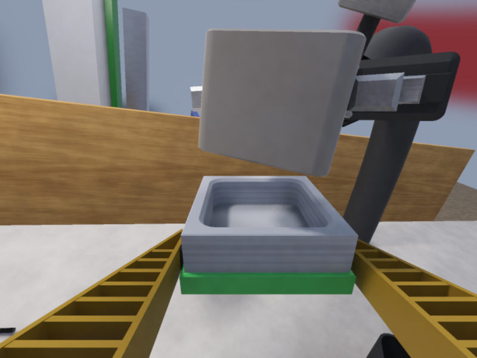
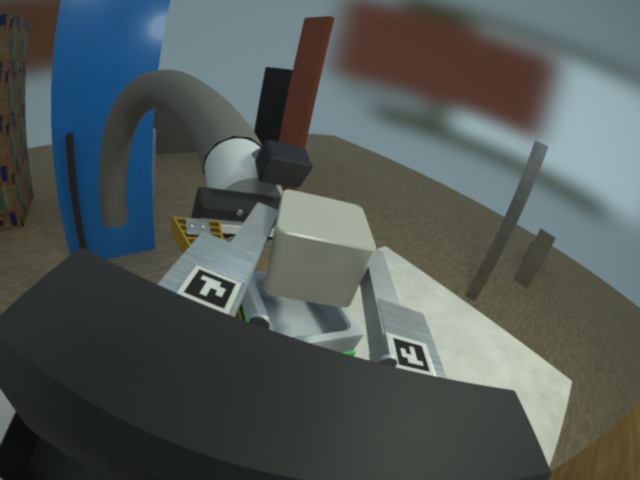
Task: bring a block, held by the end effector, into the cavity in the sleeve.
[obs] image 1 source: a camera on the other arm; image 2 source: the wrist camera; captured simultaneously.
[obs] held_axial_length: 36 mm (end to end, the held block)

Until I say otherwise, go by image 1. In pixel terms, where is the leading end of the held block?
(271, 152)
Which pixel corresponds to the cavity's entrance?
(260, 197)
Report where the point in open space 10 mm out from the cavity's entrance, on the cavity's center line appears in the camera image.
(261, 175)
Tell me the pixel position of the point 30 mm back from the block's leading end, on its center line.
(286, 68)
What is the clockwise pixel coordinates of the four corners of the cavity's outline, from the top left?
(212, 179), (298, 179), (333, 225), (200, 225)
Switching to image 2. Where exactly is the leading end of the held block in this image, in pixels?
(307, 273)
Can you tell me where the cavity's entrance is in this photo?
(302, 302)
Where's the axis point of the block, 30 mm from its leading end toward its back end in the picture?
(322, 226)
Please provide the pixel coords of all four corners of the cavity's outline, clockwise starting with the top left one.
(253, 277), (318, 277), (352, 327), (280, 336)
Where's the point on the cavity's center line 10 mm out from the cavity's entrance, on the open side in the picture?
(307, 289)
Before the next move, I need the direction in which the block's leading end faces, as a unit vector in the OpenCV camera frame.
[-0.26, 0.82, 0.51]
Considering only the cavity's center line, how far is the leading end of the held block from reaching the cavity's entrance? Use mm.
20.2 mm
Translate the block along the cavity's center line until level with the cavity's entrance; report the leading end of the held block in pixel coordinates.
(295, 301)
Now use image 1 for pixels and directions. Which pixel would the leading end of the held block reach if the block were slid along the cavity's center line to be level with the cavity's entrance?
(268, 198)
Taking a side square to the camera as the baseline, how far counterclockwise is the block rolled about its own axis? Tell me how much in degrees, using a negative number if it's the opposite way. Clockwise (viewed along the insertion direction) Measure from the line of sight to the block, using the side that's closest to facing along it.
-13
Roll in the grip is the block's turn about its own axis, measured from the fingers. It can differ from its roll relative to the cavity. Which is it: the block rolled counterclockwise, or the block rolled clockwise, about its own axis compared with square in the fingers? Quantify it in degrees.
Counterclockwise, 6°
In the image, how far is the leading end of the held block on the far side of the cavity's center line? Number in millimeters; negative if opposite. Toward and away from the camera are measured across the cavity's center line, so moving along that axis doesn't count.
-1.1
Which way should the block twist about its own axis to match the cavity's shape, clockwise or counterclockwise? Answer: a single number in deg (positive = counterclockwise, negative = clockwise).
+24
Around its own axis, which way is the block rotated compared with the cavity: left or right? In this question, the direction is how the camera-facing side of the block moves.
Left
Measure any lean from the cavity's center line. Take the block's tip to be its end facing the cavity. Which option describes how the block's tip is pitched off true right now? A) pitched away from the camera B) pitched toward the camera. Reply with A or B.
B
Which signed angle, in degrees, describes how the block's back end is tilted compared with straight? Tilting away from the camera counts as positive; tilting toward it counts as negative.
+2°
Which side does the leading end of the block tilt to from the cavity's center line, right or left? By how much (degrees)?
Left, 7°
